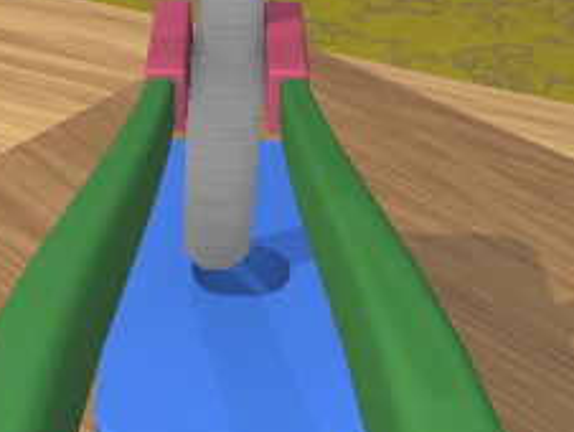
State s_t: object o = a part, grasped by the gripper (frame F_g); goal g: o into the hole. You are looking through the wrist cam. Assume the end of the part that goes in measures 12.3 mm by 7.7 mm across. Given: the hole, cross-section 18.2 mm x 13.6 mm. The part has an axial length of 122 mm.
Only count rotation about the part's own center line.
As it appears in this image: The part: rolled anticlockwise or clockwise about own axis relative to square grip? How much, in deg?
0°
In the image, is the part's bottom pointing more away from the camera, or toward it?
away
